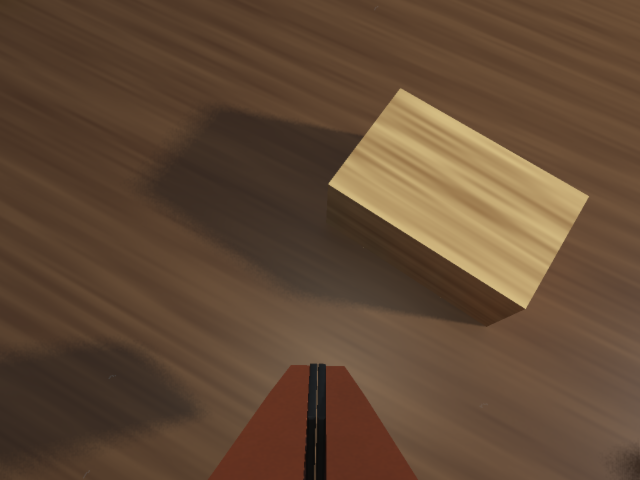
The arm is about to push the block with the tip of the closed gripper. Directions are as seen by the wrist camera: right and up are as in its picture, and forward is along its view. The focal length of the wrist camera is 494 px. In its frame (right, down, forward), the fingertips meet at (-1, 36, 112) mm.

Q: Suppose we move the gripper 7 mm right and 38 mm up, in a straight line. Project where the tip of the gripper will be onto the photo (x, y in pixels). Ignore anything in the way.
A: (349, 230)

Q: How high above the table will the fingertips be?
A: 33 mm

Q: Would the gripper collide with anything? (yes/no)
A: no

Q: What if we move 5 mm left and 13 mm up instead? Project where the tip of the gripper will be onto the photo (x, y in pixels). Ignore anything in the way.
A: (295, 339)

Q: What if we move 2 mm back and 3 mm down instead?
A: (316, 415)

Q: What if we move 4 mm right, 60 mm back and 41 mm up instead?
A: (351, 185)

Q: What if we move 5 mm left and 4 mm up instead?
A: (296, 378)

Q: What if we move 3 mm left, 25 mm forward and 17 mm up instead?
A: (308, 307)
